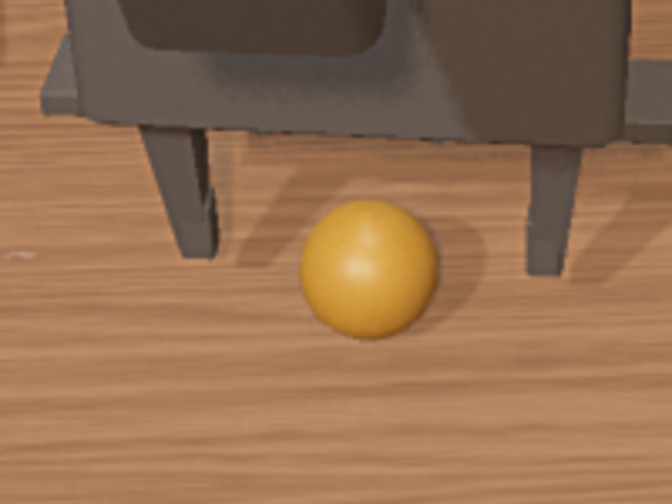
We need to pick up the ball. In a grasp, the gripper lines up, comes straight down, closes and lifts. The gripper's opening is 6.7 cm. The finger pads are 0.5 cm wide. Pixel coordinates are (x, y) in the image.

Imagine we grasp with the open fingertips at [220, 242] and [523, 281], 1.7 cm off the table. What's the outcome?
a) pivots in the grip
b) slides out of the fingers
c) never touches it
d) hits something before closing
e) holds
e
